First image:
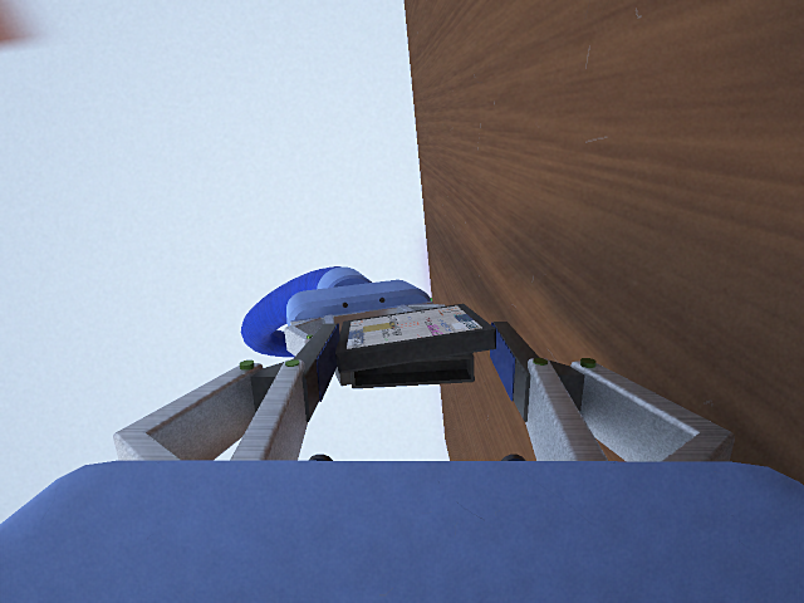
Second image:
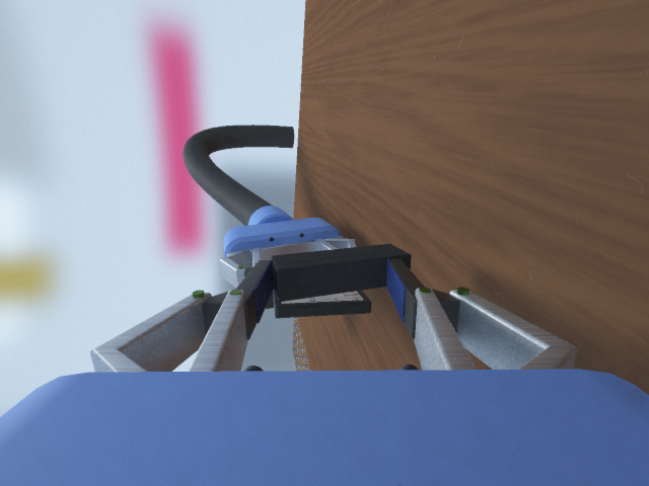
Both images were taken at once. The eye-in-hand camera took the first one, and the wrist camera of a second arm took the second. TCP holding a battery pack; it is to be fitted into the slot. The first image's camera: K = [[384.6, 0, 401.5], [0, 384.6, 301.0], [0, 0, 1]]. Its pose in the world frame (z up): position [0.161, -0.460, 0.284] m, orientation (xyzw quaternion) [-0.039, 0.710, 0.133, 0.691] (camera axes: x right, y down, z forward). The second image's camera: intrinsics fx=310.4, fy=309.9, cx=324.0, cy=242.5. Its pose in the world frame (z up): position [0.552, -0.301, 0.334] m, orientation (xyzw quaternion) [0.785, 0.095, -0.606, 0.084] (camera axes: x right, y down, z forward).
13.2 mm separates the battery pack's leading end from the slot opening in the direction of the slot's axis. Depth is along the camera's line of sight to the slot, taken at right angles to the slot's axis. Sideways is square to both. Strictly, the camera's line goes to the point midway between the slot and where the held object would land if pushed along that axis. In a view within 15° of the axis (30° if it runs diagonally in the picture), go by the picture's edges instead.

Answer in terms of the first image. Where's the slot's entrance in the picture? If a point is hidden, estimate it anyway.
(412, 372)
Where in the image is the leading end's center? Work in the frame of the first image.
(404, 319)
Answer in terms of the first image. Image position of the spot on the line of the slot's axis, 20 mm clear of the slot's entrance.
(413, 387)
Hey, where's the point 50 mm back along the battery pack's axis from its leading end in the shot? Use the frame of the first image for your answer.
(416, 346)
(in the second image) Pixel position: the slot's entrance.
(334, 263)
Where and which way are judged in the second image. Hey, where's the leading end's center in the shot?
(325, 310)
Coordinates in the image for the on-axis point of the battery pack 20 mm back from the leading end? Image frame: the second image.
(319, 299)
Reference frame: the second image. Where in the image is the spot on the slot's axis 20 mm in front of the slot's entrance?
(324, 254)
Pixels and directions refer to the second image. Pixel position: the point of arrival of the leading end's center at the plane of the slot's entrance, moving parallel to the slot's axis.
(331, 319)
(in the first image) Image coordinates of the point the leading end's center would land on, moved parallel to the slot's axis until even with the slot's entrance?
(404, 312)
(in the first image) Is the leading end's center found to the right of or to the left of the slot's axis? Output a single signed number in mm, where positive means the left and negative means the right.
2.9
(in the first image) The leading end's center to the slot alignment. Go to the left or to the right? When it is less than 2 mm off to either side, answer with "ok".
right
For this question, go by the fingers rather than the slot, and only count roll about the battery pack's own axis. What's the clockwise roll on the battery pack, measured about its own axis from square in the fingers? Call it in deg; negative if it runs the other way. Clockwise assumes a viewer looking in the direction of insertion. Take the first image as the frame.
-6.5
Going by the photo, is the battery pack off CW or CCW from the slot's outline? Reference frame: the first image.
It's off 3.9° CCW.
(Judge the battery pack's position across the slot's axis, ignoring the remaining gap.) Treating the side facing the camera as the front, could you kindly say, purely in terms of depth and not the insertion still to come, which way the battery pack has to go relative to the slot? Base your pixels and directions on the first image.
Toward the back
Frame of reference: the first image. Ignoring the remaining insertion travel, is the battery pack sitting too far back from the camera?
No.
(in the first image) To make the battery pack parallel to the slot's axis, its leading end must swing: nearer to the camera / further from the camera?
nearer
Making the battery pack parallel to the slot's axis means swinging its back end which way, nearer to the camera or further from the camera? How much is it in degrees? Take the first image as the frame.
further, 3.1°
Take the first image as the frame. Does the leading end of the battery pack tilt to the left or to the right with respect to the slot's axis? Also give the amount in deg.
left, 5.2°
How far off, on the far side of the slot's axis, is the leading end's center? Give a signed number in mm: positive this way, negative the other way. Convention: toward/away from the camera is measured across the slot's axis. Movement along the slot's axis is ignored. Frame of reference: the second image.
30.2
